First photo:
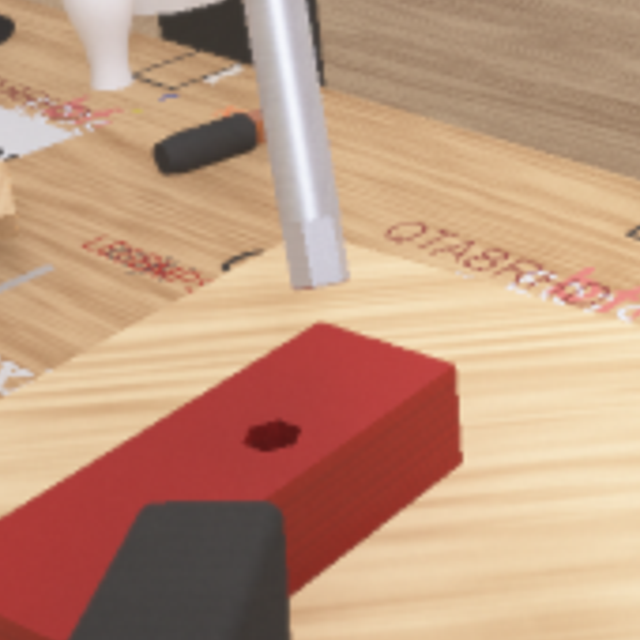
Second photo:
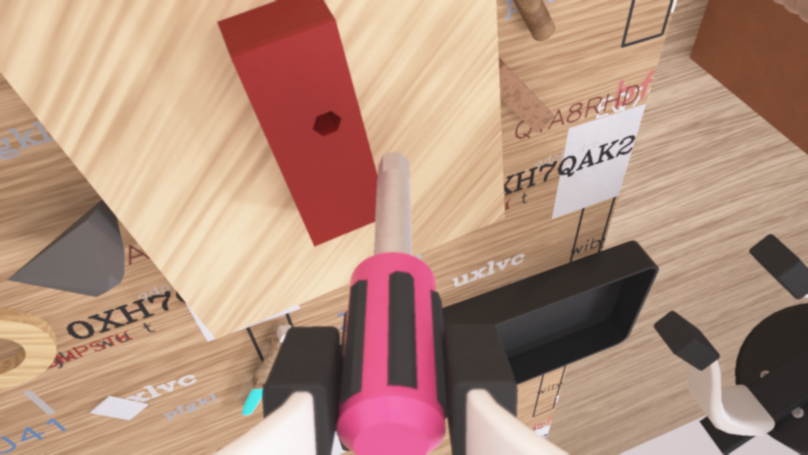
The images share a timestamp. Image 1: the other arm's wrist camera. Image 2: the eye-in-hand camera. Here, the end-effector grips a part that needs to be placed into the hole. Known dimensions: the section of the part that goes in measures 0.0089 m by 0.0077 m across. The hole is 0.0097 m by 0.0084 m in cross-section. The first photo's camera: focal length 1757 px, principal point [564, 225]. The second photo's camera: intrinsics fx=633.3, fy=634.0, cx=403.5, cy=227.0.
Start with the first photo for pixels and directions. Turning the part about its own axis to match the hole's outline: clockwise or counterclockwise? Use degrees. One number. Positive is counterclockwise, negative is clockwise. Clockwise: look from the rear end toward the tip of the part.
1.3
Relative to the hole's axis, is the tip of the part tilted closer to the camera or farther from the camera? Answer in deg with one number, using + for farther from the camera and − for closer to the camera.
-23.7
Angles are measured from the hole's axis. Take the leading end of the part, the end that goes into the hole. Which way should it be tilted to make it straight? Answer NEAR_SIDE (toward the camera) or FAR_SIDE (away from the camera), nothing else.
FAR_SIDE
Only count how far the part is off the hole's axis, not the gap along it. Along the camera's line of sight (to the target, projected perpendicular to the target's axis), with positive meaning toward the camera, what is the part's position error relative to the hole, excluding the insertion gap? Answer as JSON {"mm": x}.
{"mm": 6.8}
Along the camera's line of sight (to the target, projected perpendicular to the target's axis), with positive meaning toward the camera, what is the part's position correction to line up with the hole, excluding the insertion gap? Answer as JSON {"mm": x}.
{"mm": -6.8}
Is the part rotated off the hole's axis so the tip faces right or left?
Right
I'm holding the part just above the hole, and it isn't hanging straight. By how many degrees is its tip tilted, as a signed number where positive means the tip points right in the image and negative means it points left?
2.9°
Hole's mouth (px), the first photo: [272, 435]
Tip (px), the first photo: [321, 286]
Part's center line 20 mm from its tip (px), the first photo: [299, 151]
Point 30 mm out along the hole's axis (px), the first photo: [251, 263]
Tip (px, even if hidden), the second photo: [393, 163]
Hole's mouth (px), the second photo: [327, 123]
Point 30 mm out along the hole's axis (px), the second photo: [358, 187]
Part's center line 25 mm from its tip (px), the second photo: [393, 215]
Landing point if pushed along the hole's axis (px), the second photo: [360, 105]
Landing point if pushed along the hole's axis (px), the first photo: [338, 450]
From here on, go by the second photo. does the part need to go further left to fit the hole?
yes
